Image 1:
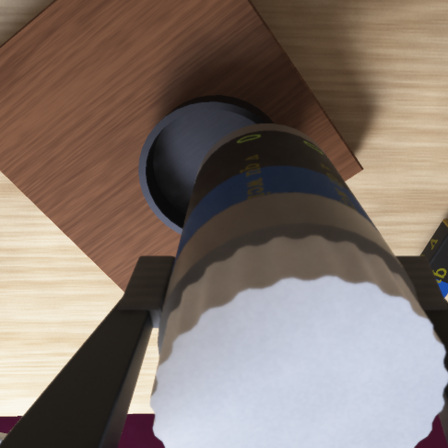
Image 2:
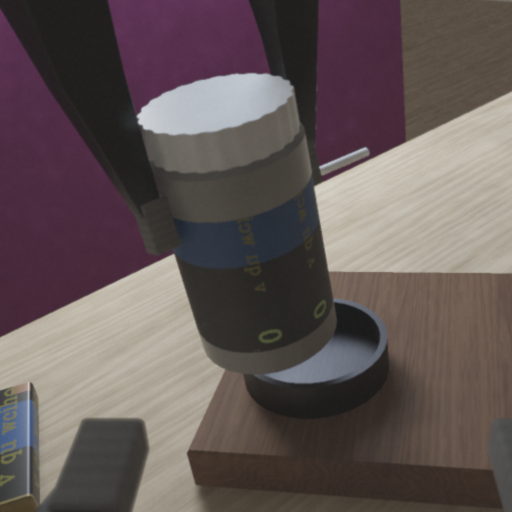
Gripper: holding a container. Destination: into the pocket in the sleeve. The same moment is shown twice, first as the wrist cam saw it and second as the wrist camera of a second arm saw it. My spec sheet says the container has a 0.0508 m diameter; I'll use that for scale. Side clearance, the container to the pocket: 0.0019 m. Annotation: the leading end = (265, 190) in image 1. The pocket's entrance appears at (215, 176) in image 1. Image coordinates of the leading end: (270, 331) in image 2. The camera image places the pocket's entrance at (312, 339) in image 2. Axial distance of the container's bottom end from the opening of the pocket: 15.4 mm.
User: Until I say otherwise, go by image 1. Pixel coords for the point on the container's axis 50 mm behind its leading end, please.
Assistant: (279, 265)

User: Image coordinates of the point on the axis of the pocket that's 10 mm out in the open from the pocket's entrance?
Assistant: (212, 186)

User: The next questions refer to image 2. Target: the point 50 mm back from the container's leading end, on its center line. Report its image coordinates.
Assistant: (243, 216)

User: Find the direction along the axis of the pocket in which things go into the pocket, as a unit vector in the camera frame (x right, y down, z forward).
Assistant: [0.10, 0.85, 0.52]

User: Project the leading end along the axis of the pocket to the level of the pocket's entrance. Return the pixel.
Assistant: (275, 364)

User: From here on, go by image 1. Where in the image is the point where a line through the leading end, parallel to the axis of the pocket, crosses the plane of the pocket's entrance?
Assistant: (265, 175)

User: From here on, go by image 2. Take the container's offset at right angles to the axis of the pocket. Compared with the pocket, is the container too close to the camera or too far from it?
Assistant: Too close

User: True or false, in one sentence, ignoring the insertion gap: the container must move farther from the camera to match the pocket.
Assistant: True, it must move farther from the camera.

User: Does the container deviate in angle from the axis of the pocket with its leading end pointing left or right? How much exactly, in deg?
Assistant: right, 3°

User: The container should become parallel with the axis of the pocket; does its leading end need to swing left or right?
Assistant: left

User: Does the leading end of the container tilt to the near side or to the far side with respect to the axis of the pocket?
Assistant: far side

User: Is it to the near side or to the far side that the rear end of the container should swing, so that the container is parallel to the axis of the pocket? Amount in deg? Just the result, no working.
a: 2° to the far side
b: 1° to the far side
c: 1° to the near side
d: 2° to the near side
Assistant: a

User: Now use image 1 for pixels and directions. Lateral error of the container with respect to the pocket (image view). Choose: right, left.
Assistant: Right

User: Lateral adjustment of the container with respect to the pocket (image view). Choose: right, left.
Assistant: Left
